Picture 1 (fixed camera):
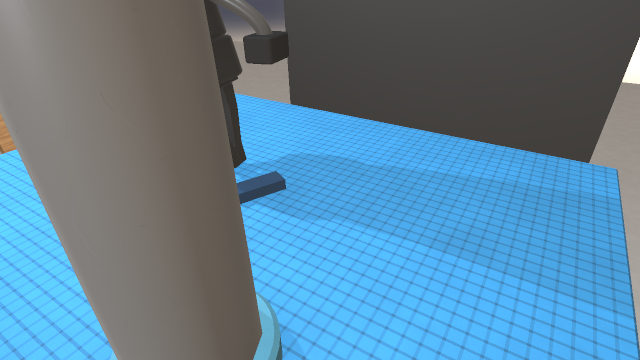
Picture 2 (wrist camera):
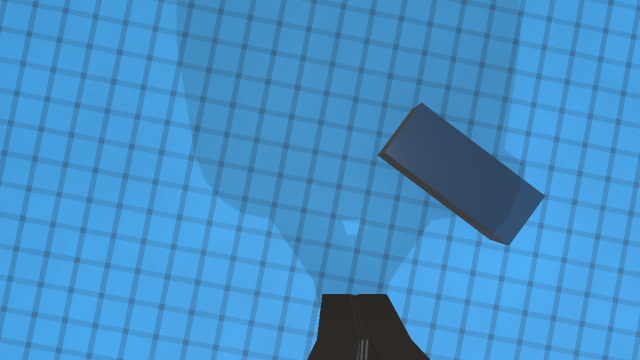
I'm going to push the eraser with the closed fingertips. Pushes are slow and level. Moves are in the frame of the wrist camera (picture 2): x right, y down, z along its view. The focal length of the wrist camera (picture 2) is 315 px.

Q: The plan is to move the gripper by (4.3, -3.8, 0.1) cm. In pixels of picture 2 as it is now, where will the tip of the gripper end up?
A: (477, 200)

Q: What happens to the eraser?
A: It slides, and turns counterclockwise by about 35° (seen from above).
